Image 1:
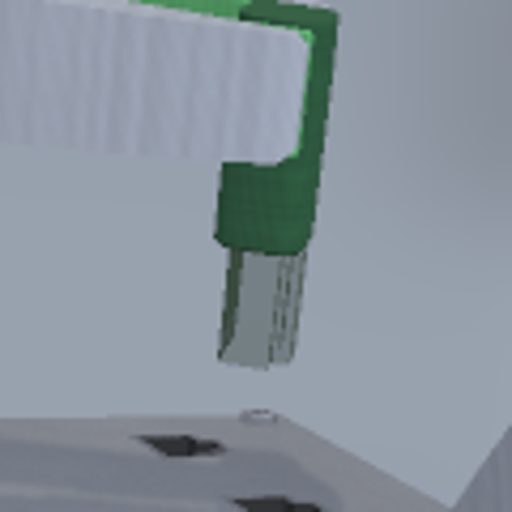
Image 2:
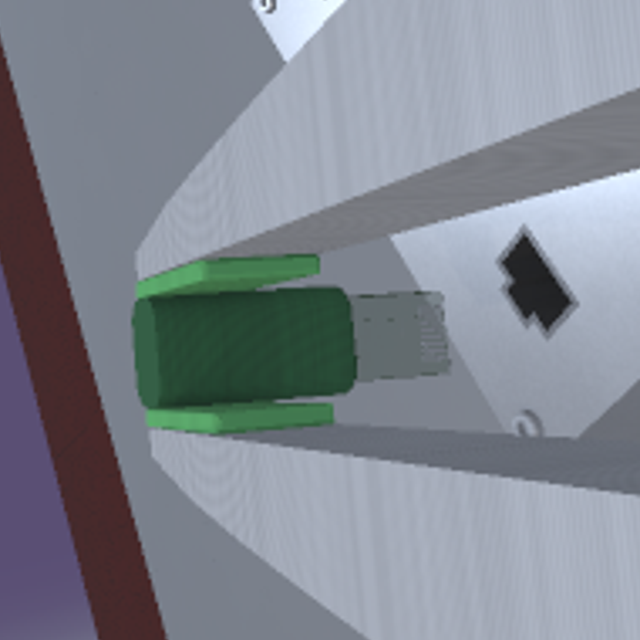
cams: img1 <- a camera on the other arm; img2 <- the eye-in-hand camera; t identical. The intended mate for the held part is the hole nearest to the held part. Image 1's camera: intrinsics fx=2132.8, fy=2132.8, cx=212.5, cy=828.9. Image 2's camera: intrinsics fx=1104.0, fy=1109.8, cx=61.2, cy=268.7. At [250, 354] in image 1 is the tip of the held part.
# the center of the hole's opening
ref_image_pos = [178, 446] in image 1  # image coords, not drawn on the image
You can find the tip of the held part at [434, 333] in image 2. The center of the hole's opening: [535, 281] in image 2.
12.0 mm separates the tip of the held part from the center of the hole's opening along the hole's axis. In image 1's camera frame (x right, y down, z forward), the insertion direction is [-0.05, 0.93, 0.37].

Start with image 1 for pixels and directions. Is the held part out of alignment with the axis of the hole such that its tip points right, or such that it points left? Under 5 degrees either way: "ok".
ok
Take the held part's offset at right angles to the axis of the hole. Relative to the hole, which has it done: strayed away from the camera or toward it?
away
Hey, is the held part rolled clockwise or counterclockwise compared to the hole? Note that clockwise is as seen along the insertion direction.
Clockwise
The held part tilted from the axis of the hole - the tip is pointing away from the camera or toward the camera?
Away
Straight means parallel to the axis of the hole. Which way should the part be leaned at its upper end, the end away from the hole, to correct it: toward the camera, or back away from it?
Back away from it
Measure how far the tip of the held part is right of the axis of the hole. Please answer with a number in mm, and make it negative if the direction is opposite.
8.8
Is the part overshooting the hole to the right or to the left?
right
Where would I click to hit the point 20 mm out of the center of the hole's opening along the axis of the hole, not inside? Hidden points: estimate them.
[185, 291]
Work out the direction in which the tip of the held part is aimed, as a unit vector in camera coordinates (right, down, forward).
[-0.10, 0.86, 0.49]
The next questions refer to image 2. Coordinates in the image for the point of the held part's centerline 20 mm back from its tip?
[303, 342]
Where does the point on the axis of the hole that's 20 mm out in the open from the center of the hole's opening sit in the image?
[412, 307]
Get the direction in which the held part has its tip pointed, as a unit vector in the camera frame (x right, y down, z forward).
[0.98, -0.05, 0.21]
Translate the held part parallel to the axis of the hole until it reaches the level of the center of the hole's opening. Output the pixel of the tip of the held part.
[504, 318]
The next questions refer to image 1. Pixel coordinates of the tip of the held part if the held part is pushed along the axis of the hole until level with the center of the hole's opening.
[244, 445]
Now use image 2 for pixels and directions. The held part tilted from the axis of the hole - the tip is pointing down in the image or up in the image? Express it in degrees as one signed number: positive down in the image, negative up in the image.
7.2
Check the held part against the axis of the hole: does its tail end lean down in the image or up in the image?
Up
